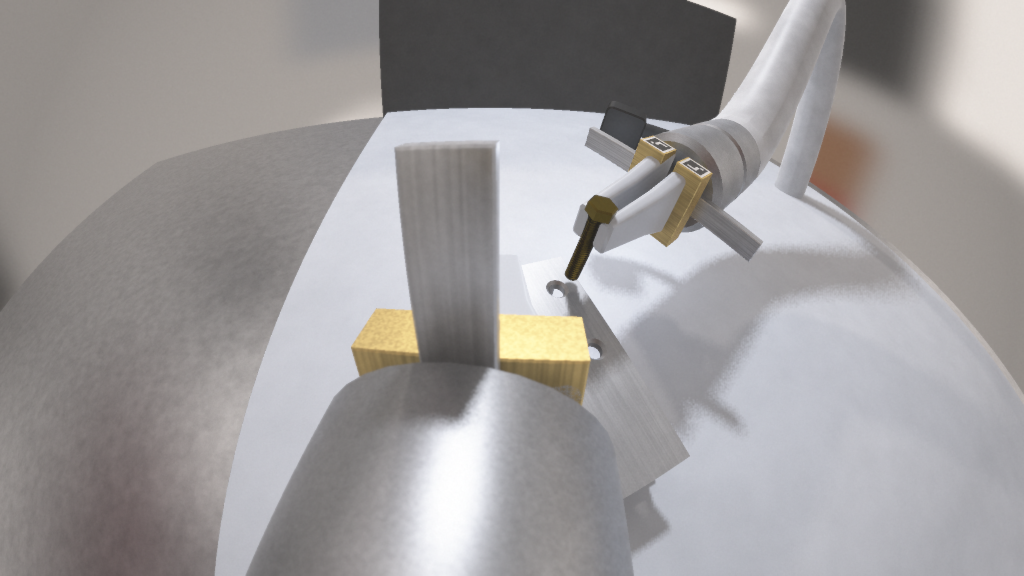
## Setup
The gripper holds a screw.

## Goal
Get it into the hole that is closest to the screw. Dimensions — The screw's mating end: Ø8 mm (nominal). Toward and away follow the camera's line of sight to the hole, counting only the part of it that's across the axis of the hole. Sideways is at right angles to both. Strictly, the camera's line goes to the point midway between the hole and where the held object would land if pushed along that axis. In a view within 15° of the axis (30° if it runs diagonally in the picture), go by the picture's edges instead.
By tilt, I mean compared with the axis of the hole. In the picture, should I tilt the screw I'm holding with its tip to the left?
No

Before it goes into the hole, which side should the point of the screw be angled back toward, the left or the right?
It should be angled back toward the right.

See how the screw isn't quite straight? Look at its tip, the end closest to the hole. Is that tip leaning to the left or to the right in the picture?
Left

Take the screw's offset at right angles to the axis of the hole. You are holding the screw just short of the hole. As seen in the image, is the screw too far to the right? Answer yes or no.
Yes

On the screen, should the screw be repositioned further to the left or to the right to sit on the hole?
It should be repositioned further to the left.

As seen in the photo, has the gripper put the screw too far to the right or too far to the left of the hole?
It has put it too far to the right.

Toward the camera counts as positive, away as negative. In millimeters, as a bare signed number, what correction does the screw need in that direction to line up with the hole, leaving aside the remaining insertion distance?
8.5

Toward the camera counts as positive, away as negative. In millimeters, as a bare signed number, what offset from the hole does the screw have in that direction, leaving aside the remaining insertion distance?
-8.5
